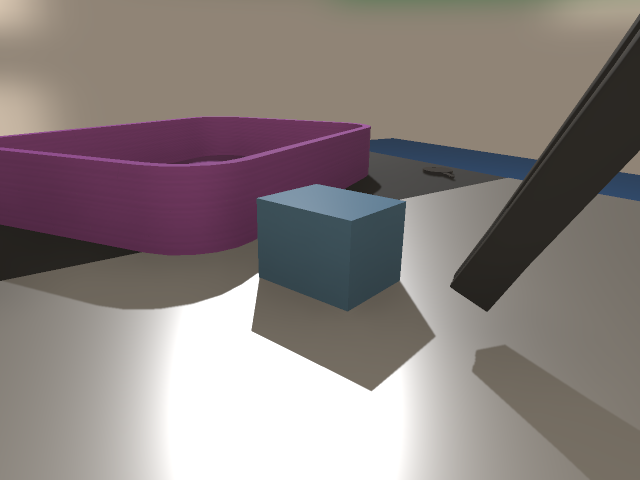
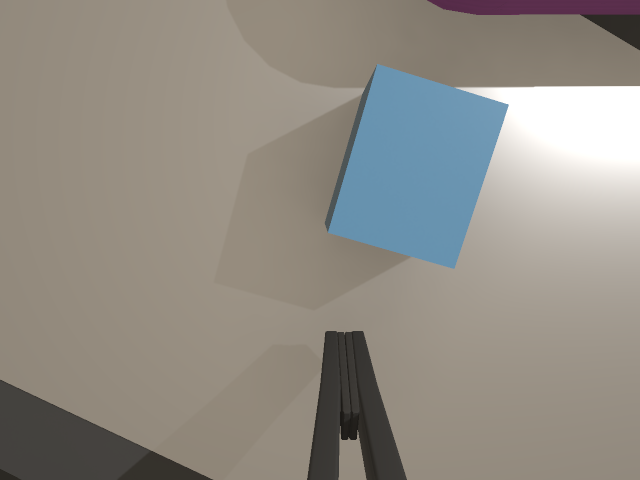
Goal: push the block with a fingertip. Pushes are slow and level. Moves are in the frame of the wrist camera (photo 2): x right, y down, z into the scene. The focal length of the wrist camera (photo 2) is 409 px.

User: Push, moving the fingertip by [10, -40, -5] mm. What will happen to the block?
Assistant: It slides along with almost no turn.

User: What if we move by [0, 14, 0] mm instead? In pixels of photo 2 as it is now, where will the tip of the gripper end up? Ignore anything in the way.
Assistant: [343, 386]

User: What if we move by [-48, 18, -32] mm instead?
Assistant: [166, 447]
